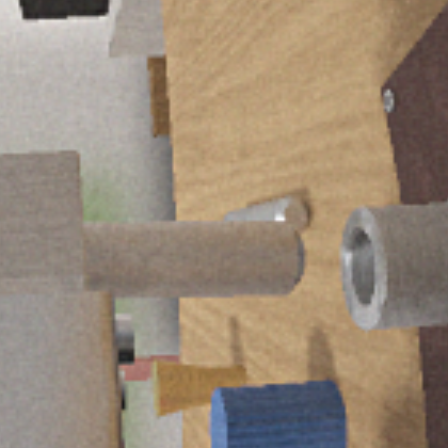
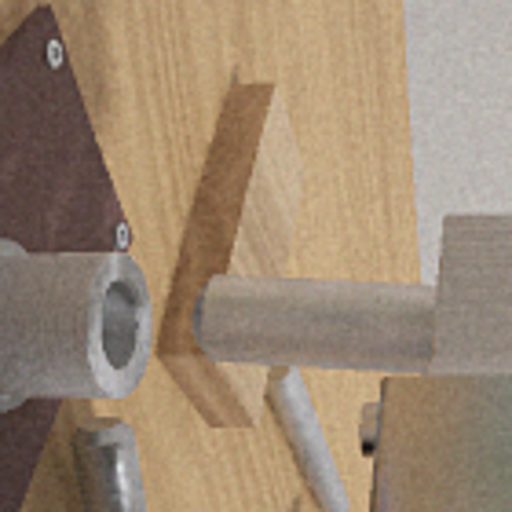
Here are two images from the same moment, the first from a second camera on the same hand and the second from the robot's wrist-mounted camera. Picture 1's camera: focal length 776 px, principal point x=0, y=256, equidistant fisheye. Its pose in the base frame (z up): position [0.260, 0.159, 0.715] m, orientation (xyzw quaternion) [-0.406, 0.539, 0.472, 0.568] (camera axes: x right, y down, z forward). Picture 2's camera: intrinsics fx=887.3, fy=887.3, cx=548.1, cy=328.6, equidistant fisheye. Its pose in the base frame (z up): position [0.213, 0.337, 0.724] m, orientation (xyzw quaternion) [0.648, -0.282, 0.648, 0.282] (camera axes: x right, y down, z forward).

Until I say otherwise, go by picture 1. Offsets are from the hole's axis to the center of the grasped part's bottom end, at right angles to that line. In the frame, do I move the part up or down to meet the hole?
down
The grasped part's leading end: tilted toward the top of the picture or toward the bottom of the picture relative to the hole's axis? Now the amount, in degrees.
2° down
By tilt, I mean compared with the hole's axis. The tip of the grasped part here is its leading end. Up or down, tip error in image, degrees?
Down 2°
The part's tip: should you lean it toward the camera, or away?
toward
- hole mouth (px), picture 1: x=360, y=268
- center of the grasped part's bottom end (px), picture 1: x=296, y=258
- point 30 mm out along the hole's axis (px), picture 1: x=158, y=279
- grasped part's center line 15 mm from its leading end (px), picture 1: x=195, y=259
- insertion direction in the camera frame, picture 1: [0.99, -0.05, -0.09]
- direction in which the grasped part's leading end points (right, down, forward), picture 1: [1.00, -0.01, 0.00]
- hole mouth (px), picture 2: x=123, y=325
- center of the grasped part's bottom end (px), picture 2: x=201, y=317
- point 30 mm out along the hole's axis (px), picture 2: x=358, y=324
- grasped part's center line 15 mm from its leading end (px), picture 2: x=321, y=323
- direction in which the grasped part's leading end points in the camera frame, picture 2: [-1.00, -0.05, -0.08]
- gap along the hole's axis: 9.8 mm
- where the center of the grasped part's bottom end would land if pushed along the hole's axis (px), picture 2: x=129, y=317
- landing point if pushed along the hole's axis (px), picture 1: x=360, y=254
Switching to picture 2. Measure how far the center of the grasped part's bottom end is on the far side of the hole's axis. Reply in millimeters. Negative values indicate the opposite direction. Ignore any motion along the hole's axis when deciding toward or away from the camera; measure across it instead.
1.8
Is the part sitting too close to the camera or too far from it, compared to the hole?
Too far
